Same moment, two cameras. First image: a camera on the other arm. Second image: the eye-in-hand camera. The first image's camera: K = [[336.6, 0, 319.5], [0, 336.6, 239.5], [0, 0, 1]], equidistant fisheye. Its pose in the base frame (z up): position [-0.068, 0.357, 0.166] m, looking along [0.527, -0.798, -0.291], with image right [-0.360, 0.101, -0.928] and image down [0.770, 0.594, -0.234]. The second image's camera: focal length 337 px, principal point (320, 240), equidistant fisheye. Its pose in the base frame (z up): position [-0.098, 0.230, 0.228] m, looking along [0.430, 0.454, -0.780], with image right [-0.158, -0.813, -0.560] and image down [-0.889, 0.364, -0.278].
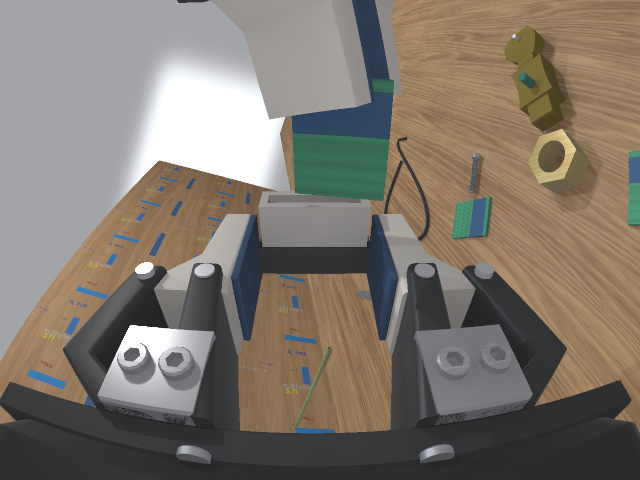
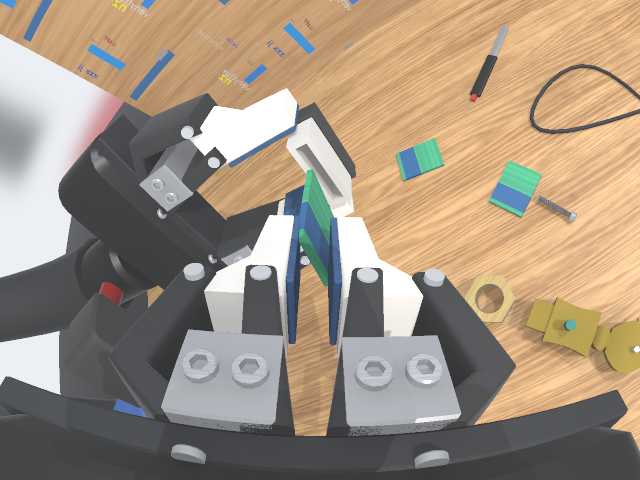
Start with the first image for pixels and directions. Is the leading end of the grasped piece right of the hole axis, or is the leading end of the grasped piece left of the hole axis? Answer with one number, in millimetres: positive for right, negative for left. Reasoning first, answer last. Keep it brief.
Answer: Leading end at (339, 195), hole at (314, 198)
Gap along the axis ≈ 2.9 mm
Pushed straight in, it lands at (338, 204)
Its miss has a component of 24.3 px right
Scale that way ≈ 3.58 px/mm
Offset = 24.3 / 3.58 = 6.8 mm
Answer: +6.8
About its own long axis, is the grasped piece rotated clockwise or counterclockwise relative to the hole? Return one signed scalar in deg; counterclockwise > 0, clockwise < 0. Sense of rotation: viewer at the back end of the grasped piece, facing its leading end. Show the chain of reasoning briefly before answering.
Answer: Across its leading end, its midline runs from (296, 191) to (383, 199)
Matched to the hole, that would run from (294, 196) to (382, 195)
So it's rolled about 11° clockwise
Answer: -11
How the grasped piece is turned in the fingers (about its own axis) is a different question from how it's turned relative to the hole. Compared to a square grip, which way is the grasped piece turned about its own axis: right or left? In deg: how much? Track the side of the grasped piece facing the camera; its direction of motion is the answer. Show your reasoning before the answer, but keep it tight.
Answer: Across its leading end, its midline runs from (296, 191) to (383, 199)
Square in the fingers, that would run from (302, 184) to (380, 207)
So it's rolled about 21° right
Answer: 21° right
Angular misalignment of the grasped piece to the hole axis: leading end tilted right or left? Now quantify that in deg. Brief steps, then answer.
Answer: Leading end at (339, 195)
20 mm back along its center line: (341, 124)
If it were straight, that would be at (342, 124)
The difference has a component of 1.2 px left
At about 4.11 px/mm, that's 1.2 / 4.11 = 0.3 mm
Its back end leans asin(0.3 / 20) = 1° that way, so its leading end points right
Answer: 1° right
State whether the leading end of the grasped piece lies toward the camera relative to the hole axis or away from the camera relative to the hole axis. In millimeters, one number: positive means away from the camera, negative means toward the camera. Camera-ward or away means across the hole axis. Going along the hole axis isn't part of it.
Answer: -3.0
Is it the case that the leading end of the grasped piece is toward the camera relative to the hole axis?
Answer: Yes
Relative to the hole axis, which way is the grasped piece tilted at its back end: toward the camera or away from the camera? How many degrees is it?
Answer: 1° toward
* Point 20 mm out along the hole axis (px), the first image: (314, 131)
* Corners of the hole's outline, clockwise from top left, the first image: (269, 195), (360, 195), (361, 202), (267, 202)
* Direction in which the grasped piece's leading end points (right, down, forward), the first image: [0.01, 0.79, 0.61]
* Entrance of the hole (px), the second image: (320, 173)
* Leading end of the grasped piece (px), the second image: (321, 195)
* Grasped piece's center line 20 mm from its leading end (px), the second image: (317, 234)
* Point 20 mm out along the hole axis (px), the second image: (317, 211)
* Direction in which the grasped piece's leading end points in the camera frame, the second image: [0.07, -0.73, 0.68]
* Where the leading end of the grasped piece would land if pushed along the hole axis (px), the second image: (322, 190)
